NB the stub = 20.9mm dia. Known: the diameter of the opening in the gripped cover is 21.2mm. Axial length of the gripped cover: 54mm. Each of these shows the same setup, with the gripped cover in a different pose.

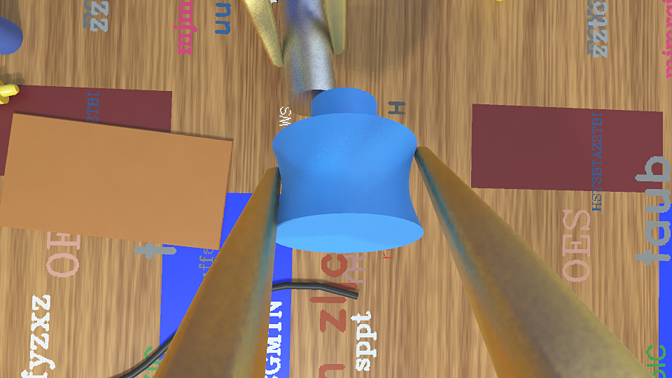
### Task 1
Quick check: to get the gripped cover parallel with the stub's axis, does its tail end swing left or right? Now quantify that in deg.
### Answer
Right, 6°
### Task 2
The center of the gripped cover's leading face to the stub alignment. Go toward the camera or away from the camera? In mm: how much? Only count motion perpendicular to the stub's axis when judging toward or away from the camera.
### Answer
Away, 3.5 mm
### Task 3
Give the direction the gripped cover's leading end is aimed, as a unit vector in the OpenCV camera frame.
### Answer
[-0.01, -0.94, 0.35]

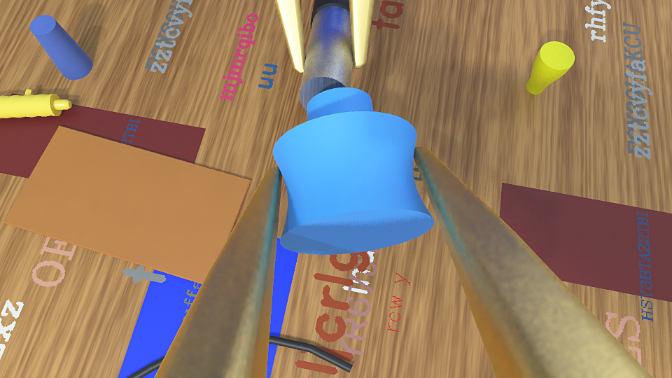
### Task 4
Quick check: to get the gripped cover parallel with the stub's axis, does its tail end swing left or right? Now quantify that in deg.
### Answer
Left, 12°
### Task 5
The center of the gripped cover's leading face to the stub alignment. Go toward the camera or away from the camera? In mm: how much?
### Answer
Away, 1.3 mm
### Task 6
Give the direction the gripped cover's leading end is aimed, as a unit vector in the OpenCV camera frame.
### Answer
[-0.12, -0.93, 0.35]

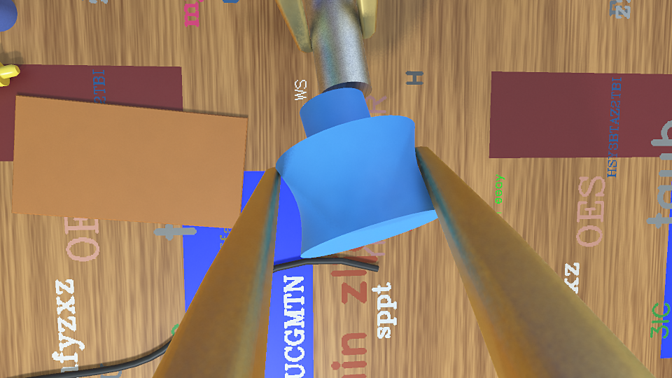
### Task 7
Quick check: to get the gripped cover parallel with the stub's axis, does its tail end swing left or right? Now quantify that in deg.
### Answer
Left, 8°
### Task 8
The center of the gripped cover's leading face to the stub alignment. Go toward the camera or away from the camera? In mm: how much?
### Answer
Toward, 0.1 mm
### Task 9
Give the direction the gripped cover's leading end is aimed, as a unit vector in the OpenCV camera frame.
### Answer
[-0.29, -0.93, 0.23]

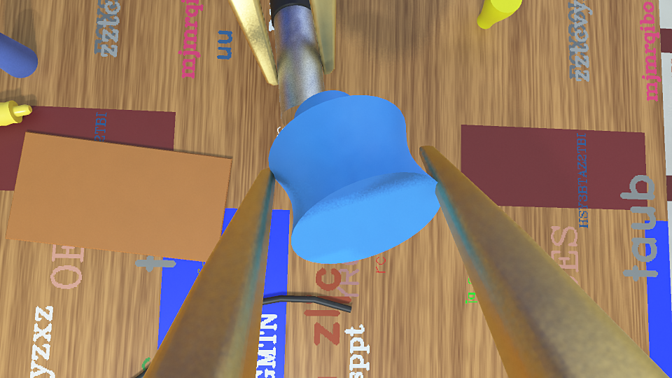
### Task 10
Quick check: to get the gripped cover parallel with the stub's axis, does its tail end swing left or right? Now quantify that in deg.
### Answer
Left, 11°
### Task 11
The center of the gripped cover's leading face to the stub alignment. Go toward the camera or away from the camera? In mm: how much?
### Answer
Away, 12.9 mm
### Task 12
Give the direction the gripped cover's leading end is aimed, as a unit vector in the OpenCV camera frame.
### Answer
[-0.29, -0.79, 0.54]

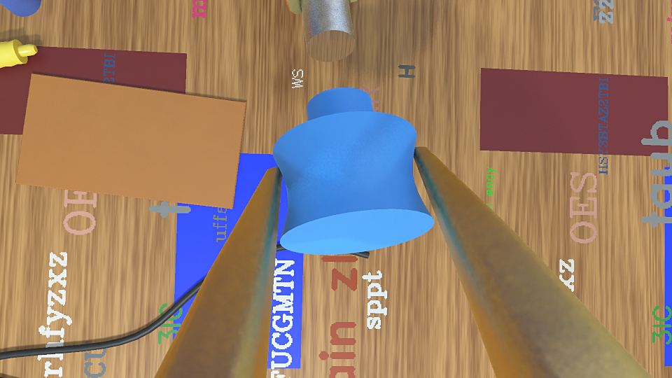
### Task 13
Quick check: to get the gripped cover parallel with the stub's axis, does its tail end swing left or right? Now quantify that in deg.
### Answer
0°
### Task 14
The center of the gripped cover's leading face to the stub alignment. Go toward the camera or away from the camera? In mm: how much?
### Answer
0.0 mm
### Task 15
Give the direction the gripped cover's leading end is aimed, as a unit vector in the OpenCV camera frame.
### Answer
[-0.12, -0.93, 0.35]
